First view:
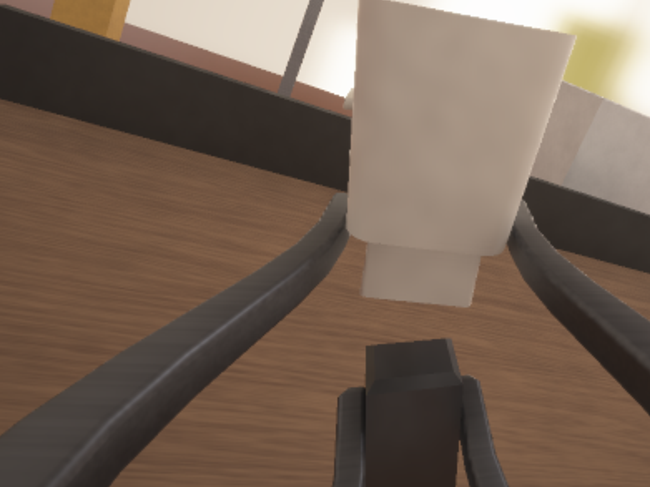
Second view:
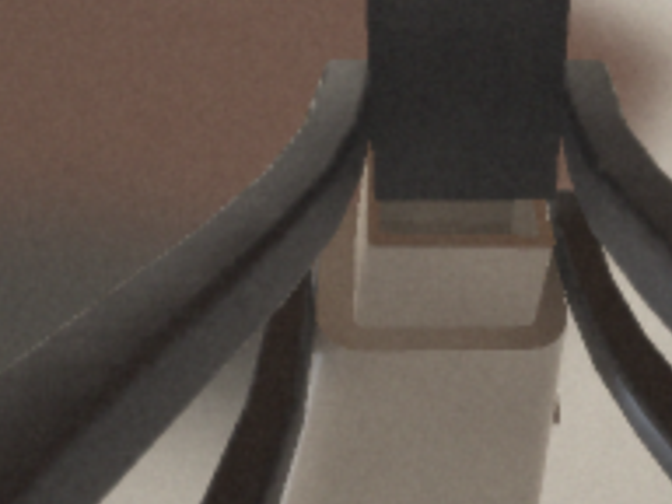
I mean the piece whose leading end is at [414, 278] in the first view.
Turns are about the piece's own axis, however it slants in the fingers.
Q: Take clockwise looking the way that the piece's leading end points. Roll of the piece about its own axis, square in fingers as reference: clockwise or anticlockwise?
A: anticlockwise

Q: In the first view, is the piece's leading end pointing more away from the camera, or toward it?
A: away
